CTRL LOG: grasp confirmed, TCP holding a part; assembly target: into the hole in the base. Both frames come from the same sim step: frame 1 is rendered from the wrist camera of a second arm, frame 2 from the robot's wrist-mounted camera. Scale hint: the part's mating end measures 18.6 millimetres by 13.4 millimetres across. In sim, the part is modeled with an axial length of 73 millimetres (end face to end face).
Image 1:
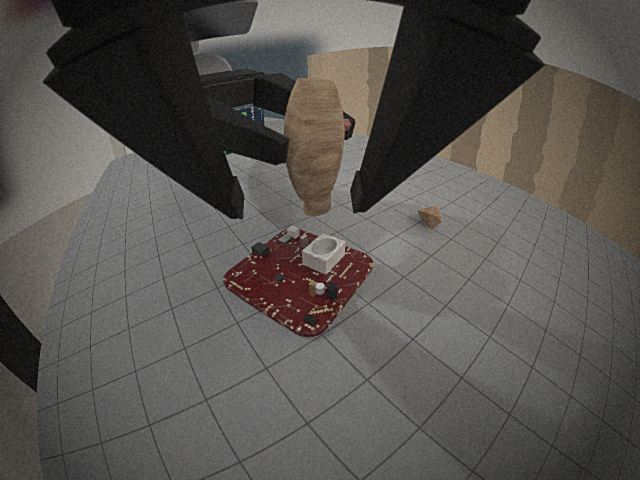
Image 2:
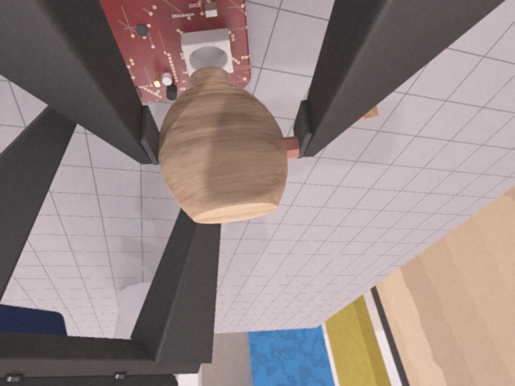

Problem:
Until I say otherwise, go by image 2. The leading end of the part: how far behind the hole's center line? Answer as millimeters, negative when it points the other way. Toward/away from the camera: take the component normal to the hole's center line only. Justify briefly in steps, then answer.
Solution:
Image 2: tip at (209, 79), hole at (208, 59)
Image 1: tip at (317, 210), hole at (324, 245)
Let g be the gap along the axis, d the offset away from image 2's camera, and s the offset to the right in image 2
s ≈ 0.1 mm
In image 2 it looks 8.0 mm out along the axis: 0.52 g + 0.85 d = 8.0
In image 1 it looks 20.4 mm out along the axis: 0.8 g - 0.4 d + 0.45 s = 20.4
Solving: g = 23.1 mm, d = -4.7 mm
Answer: -4.7

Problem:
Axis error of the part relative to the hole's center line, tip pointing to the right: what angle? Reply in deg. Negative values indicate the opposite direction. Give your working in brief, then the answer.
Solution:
Tip at (209, 79)
50 mm back along its center line: (225, 160)
If it were straight, that would be at (214, 164)
The difference has a component of 11.4 px to the right
At about 2.89 px/mm, that's 11.4 / 2.89 = 3.9 mm
Its back end leans asin(3.9 / 50) = 4° that way, so its tip points to the left
Answer: -4

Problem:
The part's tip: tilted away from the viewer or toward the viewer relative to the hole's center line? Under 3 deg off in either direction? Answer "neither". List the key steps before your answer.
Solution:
If it were straight, the part would be seen about 34° from end-on
It's seen about 32° from end-on
Its back end leans 34 - 32 = 2° toward the viewer, so its tip points away from the viewer
Answer: neither

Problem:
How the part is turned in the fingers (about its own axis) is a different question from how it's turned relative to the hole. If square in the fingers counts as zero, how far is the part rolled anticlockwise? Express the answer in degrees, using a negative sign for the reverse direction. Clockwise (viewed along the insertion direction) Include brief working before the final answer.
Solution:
Across its tip, its midline runs from (189, 81) to (229, 77)
Square in the fingers, that would run from (189, 81) to (229, 77)
So it's rolled about 0°
Answer: 0

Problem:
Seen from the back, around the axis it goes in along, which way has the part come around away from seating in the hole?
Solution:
Clockwise

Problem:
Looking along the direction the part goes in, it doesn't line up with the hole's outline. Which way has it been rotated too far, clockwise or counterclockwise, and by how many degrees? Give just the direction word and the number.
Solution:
clockwise 5
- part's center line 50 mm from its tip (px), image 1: (317, 122)
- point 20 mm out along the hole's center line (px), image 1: (323, 217)
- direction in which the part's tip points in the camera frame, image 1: [0.00, 0.86, 0.51]
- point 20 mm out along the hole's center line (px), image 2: (209, 84)
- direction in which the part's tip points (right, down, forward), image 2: [-0.20, -0.77, 0.61]
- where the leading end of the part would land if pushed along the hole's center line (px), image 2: (208, 51)
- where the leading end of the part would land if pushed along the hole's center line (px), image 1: (318, 242)

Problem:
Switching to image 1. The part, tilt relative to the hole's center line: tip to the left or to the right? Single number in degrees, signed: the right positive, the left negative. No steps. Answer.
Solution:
-1
